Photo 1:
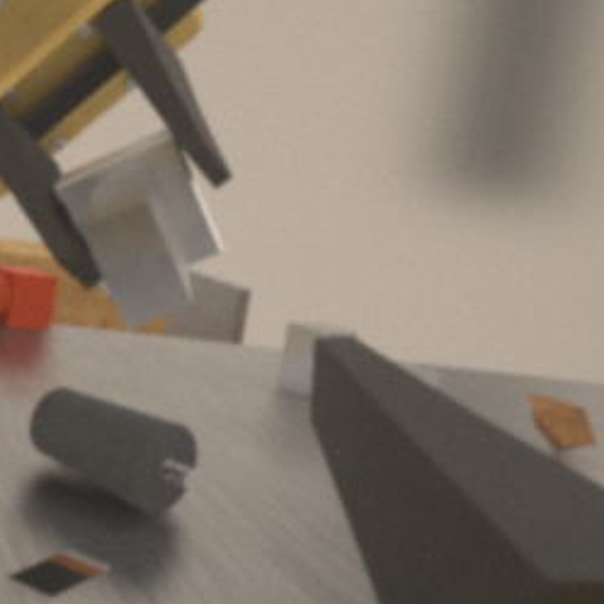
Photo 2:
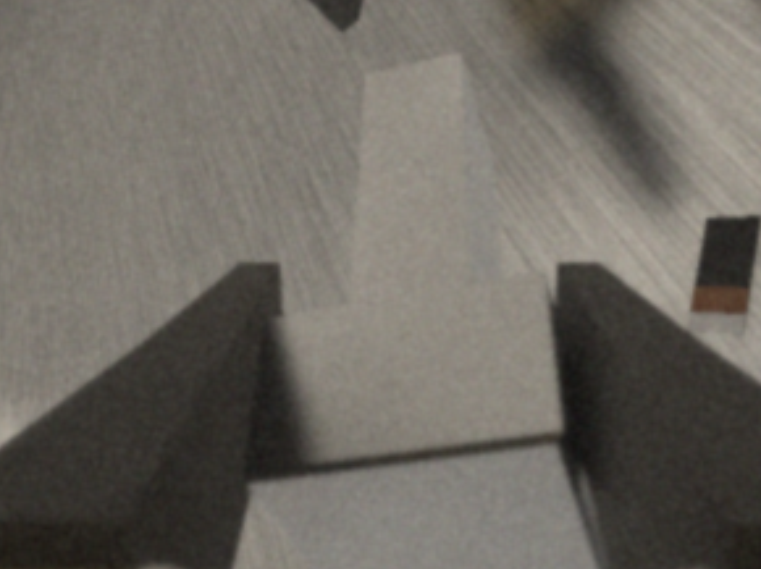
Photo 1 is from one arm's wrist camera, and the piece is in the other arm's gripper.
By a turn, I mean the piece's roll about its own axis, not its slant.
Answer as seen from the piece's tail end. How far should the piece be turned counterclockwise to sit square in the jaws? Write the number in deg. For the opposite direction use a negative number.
-15
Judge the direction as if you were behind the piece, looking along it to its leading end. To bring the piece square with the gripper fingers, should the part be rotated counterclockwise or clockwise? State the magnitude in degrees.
clockwise, 15°
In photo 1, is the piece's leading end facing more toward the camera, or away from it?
toward
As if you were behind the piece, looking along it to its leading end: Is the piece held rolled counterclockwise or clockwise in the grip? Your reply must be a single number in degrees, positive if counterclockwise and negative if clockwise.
15
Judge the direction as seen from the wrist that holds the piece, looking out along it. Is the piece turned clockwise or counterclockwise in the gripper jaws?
counterclockwise
